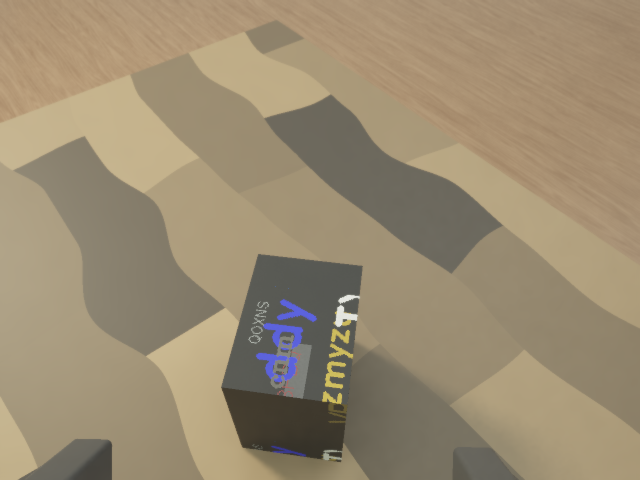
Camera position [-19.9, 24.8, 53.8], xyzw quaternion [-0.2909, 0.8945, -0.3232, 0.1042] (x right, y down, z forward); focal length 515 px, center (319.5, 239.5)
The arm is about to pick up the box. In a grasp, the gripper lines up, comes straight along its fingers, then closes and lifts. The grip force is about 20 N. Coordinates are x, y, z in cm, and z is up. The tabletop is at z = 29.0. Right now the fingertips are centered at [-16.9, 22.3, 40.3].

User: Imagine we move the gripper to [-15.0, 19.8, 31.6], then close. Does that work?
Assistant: No

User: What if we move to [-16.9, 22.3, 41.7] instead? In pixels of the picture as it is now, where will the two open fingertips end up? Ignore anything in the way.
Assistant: [94, 446] and [464, 454]

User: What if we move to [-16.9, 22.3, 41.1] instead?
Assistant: [102, 454] and [458, 462]
